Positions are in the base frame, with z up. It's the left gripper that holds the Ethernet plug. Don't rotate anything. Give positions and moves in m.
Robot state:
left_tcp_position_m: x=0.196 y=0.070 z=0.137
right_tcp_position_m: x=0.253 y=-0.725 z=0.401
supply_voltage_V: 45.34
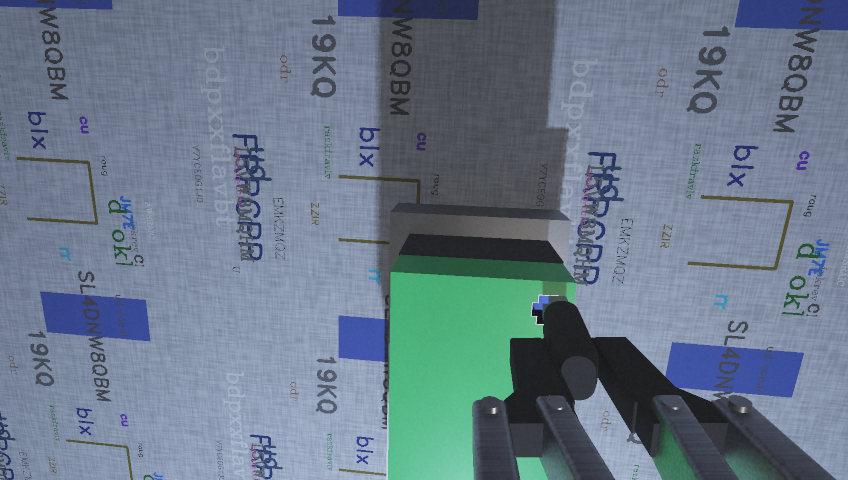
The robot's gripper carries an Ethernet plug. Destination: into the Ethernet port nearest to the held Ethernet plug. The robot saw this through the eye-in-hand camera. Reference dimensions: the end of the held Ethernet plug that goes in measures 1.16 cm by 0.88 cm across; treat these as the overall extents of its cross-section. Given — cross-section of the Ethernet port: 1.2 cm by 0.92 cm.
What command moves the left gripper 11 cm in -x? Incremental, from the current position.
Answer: x=-0.110 y=0.000 z=0.000
